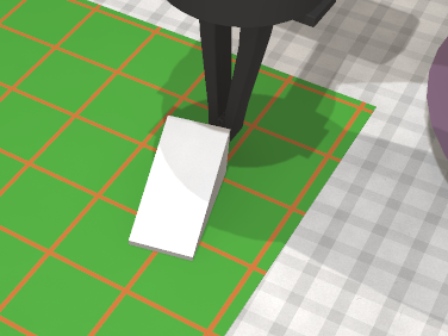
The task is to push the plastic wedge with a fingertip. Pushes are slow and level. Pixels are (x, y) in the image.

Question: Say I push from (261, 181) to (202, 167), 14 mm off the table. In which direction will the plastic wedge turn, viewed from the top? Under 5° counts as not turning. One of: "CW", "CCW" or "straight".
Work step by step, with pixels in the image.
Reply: In the image, it goes mostly left.
The center of mass is at (184, 180).
The push's line passes above the center of mass.
Pushing left, above the center of mass, turns it counterclockwise.
Answer: CCW
